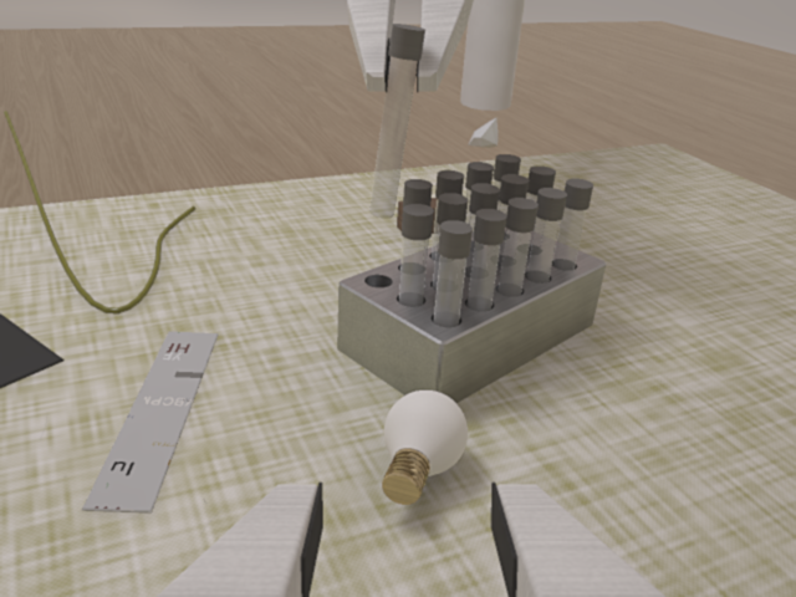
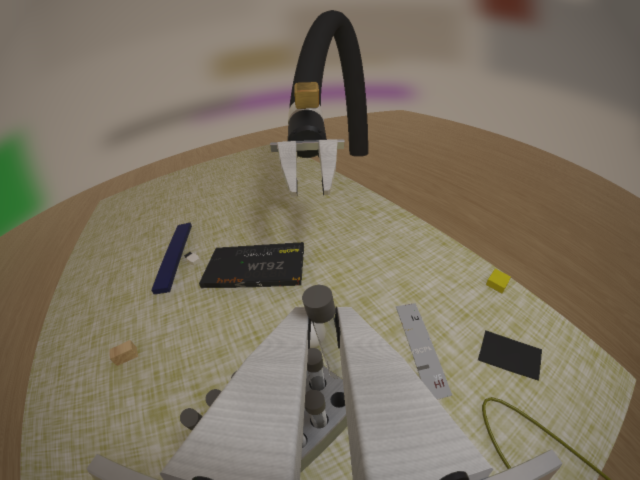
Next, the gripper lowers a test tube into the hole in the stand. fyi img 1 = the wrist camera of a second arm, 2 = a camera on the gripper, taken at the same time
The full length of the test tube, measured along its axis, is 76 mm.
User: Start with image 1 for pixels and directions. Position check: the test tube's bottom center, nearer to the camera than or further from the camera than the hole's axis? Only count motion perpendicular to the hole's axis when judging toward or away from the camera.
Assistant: Nearer
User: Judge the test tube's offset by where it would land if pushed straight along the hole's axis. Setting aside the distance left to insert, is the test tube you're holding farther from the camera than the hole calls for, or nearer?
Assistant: Nearer
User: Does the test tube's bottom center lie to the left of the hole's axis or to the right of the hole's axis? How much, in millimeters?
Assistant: 0.4 mm left
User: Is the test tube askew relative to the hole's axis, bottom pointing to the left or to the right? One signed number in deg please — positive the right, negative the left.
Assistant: -5
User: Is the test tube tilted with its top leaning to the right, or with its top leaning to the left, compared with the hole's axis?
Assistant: Right
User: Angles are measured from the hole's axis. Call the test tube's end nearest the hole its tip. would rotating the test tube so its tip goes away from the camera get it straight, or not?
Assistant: yes
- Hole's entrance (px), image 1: (378, 281)
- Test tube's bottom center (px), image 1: (381, 214)
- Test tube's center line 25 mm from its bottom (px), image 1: (389, 157)
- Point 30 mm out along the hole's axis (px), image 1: (381, 220)
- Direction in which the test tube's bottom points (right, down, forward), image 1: [-0.15, 0.88, 0.45]
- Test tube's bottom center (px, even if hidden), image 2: (337, 371)
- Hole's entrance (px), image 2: (339, 399)
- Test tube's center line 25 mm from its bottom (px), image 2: (332, 353)
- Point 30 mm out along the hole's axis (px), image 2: (338, 383)
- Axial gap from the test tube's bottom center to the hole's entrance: 35.2 mm
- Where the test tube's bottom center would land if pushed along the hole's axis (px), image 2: (339, 392)
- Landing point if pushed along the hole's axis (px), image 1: (377, 287)
